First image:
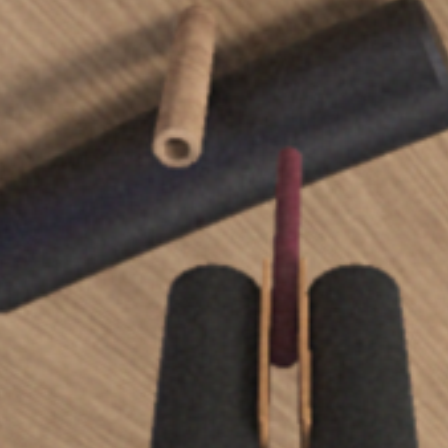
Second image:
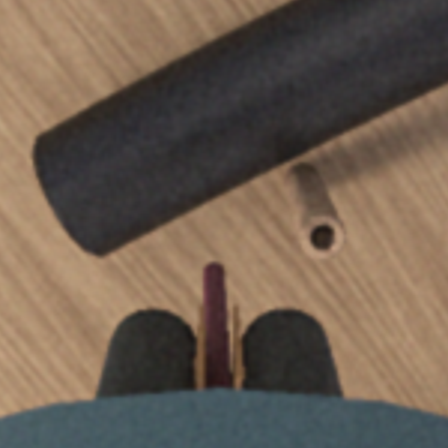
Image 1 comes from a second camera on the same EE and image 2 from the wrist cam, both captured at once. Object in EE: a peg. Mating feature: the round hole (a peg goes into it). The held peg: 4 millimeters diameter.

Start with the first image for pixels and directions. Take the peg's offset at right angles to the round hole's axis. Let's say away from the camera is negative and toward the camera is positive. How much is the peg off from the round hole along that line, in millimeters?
+6 mm
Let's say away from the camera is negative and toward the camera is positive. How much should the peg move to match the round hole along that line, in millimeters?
-6 mm
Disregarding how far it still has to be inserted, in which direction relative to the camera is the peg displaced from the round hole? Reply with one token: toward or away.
toward
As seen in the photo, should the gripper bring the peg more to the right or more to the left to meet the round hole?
It should bring it more to the left.
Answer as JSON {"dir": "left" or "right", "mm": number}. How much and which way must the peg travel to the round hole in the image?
{"dir": "left", "mm": 20}
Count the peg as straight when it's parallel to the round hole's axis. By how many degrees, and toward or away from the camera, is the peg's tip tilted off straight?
5 degrees, away from the camera.
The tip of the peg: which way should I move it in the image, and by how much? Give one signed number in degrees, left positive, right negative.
2°
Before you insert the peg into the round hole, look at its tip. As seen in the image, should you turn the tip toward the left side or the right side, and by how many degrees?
The left side, 2 degrees
